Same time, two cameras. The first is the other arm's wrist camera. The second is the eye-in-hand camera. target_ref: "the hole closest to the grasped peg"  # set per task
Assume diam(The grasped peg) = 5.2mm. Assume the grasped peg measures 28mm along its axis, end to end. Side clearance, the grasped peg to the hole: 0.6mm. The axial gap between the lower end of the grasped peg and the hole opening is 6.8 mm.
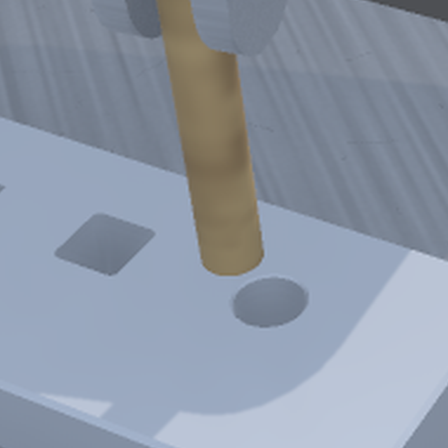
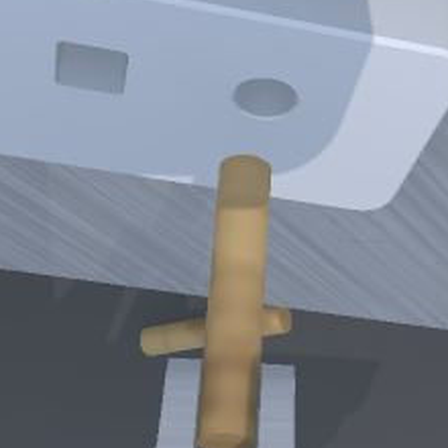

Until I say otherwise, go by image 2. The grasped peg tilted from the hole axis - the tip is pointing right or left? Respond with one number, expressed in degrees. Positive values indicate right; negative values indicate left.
0

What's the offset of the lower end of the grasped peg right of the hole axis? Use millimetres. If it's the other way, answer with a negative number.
-1.5

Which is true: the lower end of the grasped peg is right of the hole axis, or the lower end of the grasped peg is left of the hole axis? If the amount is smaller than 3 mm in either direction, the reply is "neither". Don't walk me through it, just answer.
neither

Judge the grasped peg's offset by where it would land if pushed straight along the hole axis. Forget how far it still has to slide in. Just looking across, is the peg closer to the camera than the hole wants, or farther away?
farther away

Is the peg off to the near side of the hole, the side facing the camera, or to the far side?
far
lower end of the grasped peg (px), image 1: [232, 255]
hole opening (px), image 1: [269, 300]
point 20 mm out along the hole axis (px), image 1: [243, 111]
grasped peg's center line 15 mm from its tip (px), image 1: [209, 107]
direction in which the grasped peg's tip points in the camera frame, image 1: [0.00, 0.74, 0.67]
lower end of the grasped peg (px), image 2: [245, 169]
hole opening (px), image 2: [265, 99]
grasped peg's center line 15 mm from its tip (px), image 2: [235, 305]
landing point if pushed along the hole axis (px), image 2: [249, 113]
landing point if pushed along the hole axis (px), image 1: [241, 315]
